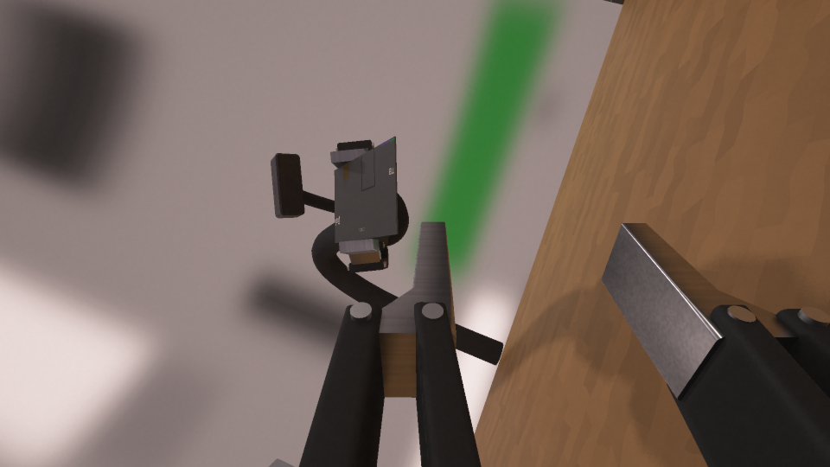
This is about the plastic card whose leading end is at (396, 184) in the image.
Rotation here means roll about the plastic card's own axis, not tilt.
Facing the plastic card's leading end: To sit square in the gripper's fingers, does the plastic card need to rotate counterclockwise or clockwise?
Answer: counterclockwise

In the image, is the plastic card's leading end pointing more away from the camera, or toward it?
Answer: toward

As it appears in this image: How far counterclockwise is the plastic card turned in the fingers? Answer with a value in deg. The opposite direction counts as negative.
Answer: -5

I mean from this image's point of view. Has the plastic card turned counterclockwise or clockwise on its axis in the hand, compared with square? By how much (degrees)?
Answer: 5° clockwise
